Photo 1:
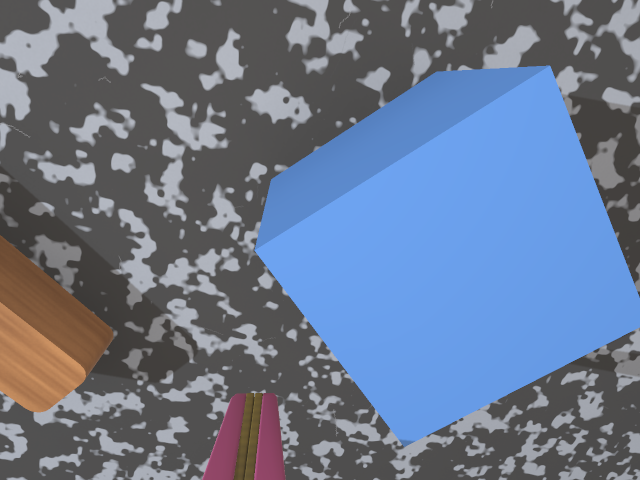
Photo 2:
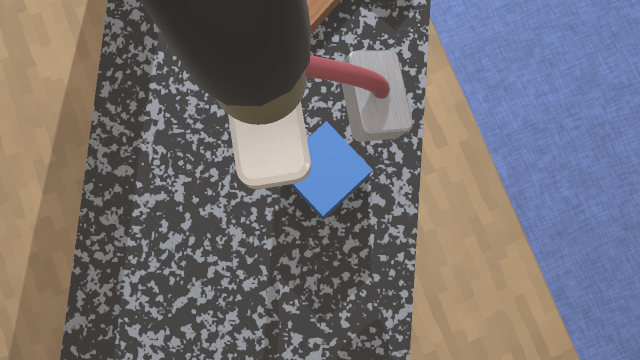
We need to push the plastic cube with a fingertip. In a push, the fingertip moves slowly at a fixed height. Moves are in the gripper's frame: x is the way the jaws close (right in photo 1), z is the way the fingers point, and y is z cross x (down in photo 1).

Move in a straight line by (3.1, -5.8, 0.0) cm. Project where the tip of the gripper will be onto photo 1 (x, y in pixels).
(395, 174)

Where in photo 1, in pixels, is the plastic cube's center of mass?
(422, 236)

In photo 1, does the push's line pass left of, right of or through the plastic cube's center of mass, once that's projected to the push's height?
Left of it

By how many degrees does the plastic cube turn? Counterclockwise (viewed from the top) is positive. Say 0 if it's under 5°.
-41

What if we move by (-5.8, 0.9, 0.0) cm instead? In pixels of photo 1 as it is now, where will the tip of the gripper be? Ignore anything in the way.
(26, 433)

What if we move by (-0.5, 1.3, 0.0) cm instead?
(238, 439)

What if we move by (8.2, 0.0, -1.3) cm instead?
(598, 428)

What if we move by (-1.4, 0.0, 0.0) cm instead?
(197, 400)
